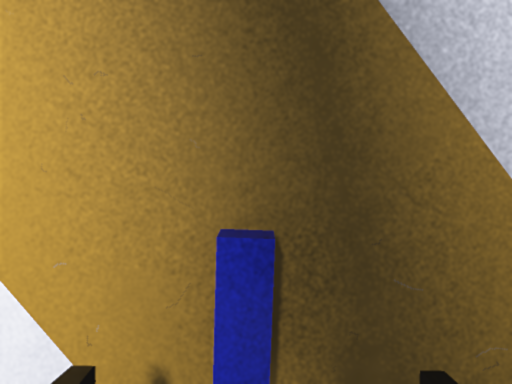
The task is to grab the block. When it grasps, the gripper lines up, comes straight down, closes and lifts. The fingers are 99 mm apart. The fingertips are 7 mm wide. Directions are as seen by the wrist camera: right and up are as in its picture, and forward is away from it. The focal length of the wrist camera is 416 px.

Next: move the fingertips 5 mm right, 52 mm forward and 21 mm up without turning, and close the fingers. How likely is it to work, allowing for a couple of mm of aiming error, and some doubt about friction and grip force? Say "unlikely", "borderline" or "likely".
likely

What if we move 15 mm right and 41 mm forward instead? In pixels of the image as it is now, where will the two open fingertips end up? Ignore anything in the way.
(172, 329) and (417, 332)
